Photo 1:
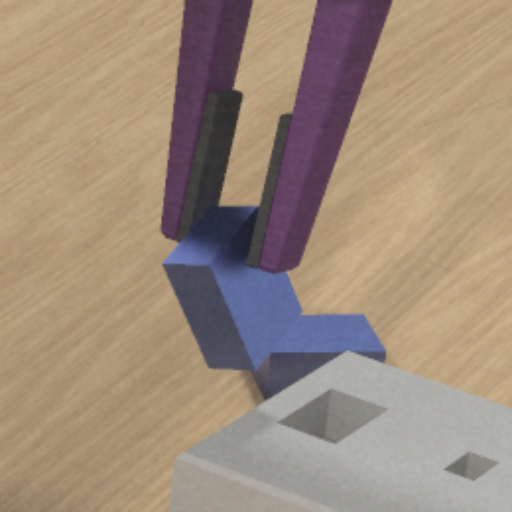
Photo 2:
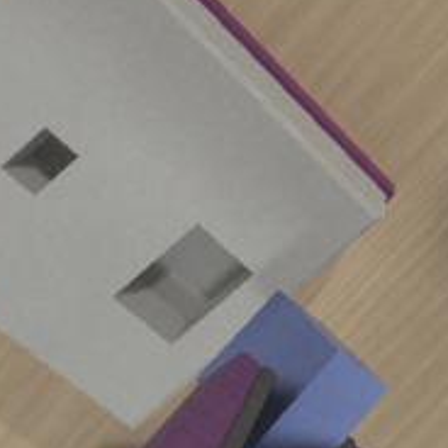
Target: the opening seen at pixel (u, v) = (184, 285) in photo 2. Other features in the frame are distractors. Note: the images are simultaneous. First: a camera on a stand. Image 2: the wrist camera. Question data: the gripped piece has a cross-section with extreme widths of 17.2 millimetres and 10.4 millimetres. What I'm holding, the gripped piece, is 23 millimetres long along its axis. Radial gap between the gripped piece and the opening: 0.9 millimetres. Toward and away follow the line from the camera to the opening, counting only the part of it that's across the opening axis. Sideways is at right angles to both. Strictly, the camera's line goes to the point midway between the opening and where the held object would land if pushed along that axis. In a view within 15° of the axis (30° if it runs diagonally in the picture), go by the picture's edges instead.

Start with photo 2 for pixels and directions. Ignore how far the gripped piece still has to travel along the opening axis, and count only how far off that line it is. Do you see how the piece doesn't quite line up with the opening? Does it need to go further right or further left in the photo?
It needs to go further left.

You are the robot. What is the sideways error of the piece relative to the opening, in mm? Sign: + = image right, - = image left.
+15.2 mm

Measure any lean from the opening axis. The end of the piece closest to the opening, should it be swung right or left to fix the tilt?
It should be swung right.

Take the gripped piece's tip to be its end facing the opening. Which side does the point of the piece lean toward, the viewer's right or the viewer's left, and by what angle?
The viewer's left, 23.5°
